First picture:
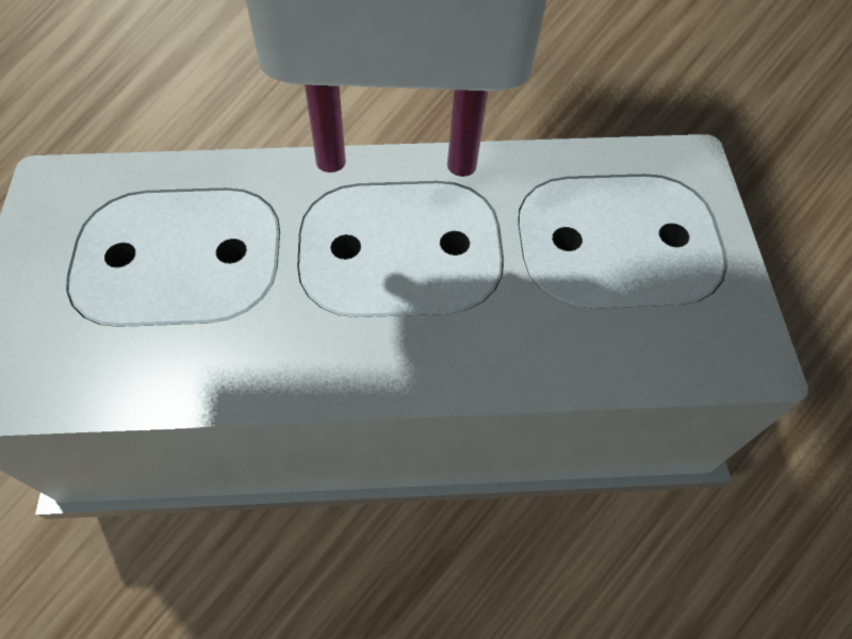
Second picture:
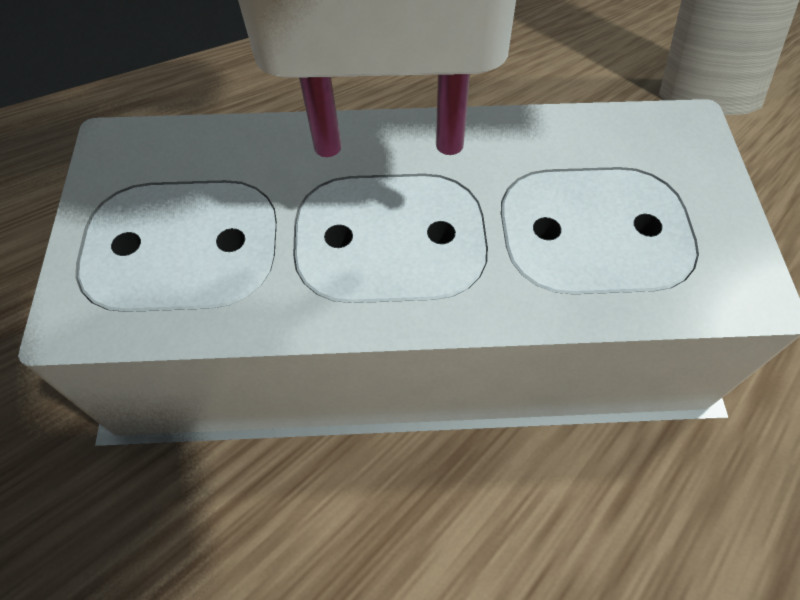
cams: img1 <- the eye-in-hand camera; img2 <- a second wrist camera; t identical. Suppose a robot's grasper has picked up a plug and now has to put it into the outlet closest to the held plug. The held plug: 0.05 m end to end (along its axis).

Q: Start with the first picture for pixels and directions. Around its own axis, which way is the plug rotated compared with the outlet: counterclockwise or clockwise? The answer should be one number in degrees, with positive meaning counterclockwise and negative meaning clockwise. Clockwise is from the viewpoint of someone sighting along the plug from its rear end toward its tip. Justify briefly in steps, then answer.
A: Across its tip, its midline runs from [316, 163] to [475, 168]
Matched to the outlet, that would run from [316, 166] to [475, 165]
So it's rolled about 3° clockwise
So: -3
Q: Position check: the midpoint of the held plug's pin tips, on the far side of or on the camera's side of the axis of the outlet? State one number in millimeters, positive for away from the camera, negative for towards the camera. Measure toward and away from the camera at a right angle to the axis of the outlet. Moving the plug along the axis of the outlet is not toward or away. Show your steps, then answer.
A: The first picture: tip at [396, 165], outlet at [400, 244]
The second picture: tip at [388, 147], outlet at [390, 234]
Let g be the gap along the axis, d the offset away from the first picture's camera, and s the offset to the right in the first picture
s ≈ 0.0 mm
In the first picture it looks 11.5 mm out along the axis: 0.58 g + 0.81 d = 11.5
In the second picture it looks 13.5 mm out along the axis: 0.58 g - 0.81 d - 0.03 s = 13.5
Solving: g = 21.6 mm, d = -1.2 mm
So: -1.2
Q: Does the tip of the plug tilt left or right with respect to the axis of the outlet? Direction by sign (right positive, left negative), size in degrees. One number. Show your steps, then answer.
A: Tip at [396, 165]
20 mm back along its center line: [397, 49]
If it were straight, that would be at [391, 50]
The difference has a component of 5.8 px right
At about 8.35 px/mm, that's 5.8 / 8.35 = 0.7 mm
Its rear end leans asin(0.7 / 20) = 2° that way, so its tip points left
So: -2
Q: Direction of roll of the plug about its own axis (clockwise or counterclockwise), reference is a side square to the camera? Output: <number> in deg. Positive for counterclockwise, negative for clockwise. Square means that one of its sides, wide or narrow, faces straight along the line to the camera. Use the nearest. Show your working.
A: Across its tip, its midline runs from [316, 163] to [475, 168]
Square to the camera, that would run from [316, 164] to [475, 166]
So it's rolled about 1° clockwise
So: -1
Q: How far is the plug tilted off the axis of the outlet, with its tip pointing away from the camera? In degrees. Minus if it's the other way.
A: 0
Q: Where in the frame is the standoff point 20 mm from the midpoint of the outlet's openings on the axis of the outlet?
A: [396, 165]
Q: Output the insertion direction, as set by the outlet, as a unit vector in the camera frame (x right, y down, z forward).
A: [-0.01, 0.49, 0.87]
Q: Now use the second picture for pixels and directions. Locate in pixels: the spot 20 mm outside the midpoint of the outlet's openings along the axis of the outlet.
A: [389, 160]
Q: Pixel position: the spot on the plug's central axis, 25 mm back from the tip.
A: [379, 5]
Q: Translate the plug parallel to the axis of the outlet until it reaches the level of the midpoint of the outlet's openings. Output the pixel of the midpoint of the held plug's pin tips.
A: [389, 228]
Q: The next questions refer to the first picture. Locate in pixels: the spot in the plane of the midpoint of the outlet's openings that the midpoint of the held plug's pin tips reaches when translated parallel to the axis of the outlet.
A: [400, 251]
